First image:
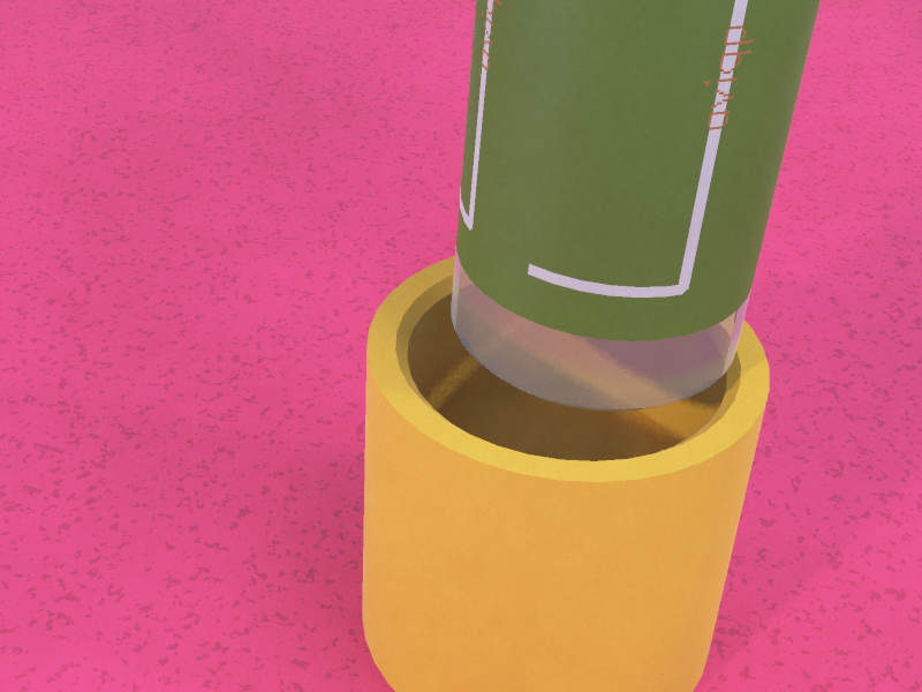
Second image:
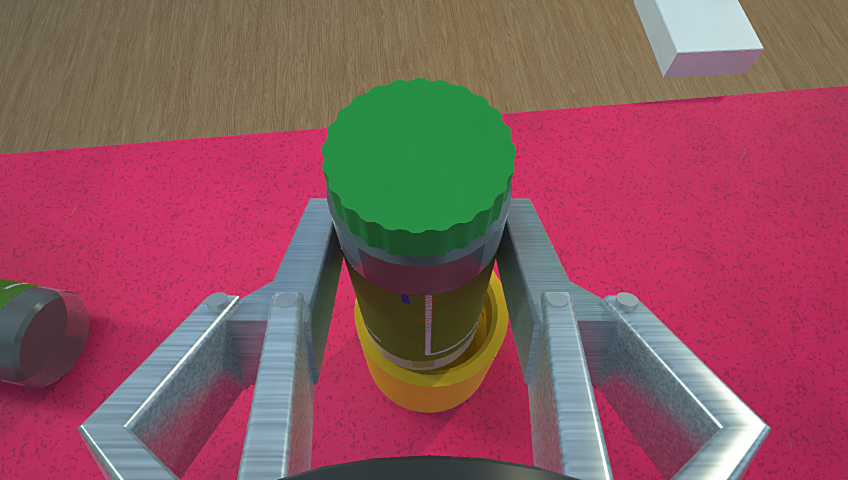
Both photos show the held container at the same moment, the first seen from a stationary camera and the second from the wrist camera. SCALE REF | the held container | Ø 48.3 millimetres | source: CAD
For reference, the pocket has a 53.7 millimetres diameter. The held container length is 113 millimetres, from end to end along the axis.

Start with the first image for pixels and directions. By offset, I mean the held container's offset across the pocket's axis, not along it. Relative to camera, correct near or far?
Near

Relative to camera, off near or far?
Far

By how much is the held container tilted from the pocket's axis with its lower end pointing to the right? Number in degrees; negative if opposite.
-1

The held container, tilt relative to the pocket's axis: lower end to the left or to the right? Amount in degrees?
left, 1 degree

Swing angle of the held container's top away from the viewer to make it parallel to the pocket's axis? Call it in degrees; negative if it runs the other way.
1

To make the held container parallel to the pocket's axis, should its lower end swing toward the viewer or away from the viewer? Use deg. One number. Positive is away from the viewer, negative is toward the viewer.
-1

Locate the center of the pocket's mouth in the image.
(567, 348)

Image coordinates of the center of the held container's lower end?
(592, 328)

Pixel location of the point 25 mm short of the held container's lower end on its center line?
(612, 200)

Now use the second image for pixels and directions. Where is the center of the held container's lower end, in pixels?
(421, 315)

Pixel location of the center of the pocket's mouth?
(431, 308)

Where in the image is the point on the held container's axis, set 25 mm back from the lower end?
(420, 292)

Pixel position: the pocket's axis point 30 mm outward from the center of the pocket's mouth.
(433, 281)

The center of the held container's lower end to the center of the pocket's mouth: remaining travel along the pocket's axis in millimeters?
1.7 mm

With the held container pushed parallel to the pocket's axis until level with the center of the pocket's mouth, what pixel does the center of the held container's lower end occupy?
(421, 316)

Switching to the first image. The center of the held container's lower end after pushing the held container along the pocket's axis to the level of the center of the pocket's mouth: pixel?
(591, 336)
